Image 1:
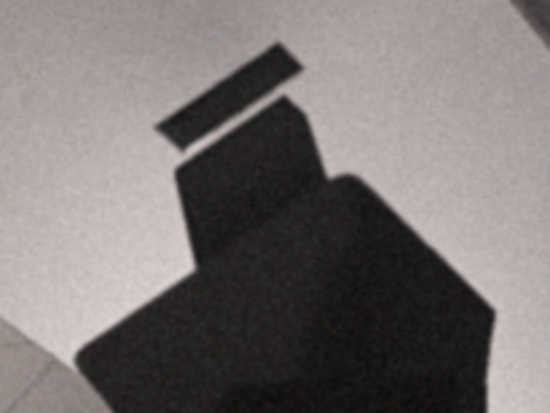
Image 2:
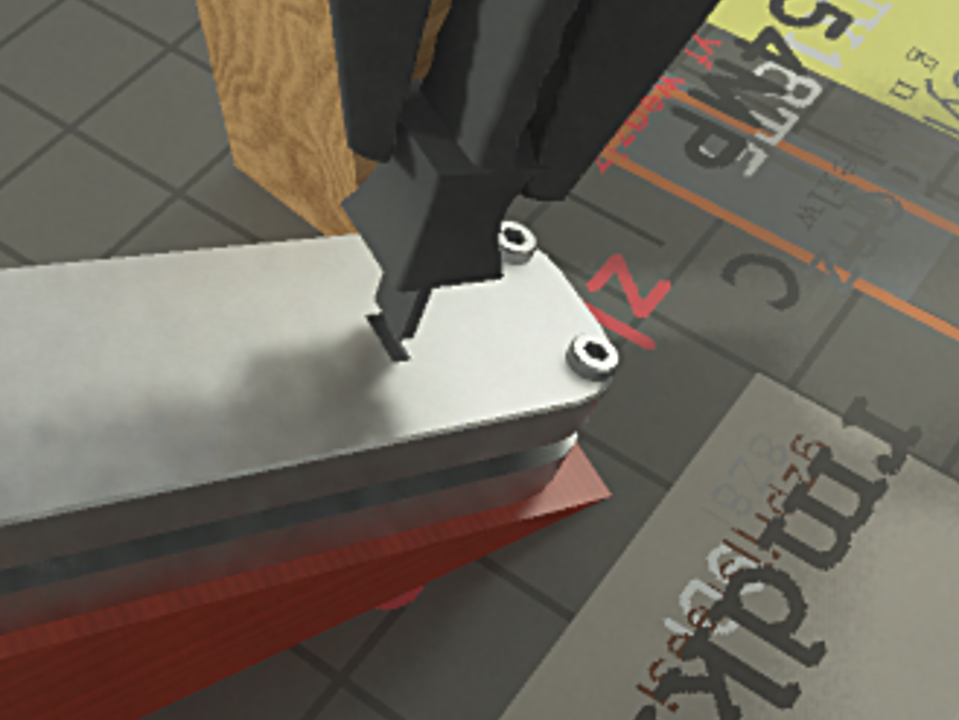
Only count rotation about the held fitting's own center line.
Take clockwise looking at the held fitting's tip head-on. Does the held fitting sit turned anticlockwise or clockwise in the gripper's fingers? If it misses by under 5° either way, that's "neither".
clockwise
